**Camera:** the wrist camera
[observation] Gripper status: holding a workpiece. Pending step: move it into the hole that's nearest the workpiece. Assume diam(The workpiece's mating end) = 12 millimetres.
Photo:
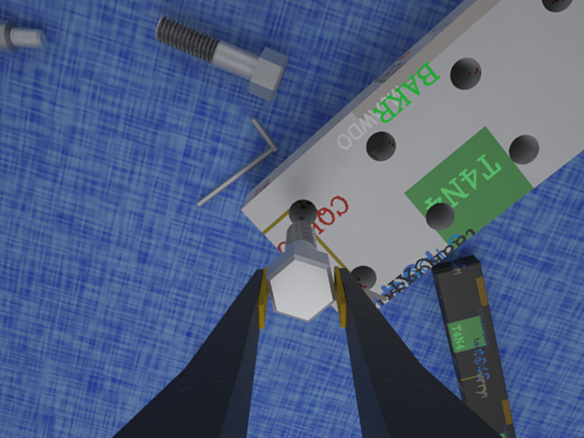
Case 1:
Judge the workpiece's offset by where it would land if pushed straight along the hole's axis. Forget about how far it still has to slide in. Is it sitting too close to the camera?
No
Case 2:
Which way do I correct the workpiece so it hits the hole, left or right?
right
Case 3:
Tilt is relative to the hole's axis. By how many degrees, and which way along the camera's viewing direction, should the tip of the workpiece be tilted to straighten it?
2° toward the camera
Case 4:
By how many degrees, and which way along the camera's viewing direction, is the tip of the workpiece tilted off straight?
2° away from the camera
